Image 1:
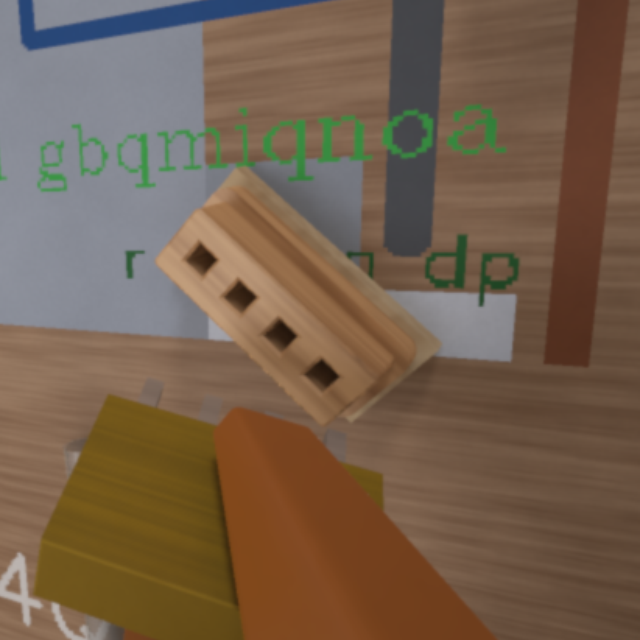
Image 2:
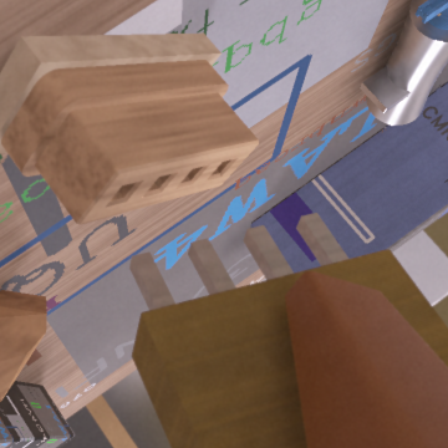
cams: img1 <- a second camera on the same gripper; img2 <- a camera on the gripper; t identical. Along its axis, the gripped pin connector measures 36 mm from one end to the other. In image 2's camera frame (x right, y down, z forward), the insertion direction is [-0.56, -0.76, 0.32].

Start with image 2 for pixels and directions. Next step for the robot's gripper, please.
Tilt the gripped pin connector's tail end 7° right and 19° away from the camera, pivoting on its leading end. Roll it 24° clockwise, as seen from its tail end. Move the gripped pin connector 10.0 mm away from the camera. Then push it straight in.
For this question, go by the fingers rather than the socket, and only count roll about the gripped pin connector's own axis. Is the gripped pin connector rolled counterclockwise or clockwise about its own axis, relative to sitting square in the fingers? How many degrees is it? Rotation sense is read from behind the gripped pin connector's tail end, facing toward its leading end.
counterclockwise, 18°
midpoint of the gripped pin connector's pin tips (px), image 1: (242, 411)
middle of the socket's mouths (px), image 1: (259, 317)
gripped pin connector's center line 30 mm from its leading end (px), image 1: (203, 580)
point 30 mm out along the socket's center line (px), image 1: (171, 373)
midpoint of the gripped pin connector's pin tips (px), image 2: (225, 239)
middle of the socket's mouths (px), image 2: (176, 180)
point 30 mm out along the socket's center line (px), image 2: (310, 348)
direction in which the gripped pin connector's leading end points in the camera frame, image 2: [-0.34, -0.73, 0.59]
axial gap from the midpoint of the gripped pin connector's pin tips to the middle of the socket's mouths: 13.4 mm
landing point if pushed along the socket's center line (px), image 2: (164, 162)
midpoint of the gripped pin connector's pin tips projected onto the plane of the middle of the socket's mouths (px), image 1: (274, 383)
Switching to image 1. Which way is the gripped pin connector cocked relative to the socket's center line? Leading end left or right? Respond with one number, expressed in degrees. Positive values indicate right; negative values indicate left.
-13
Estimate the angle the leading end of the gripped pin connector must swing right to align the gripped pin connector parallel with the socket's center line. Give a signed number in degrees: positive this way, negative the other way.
13
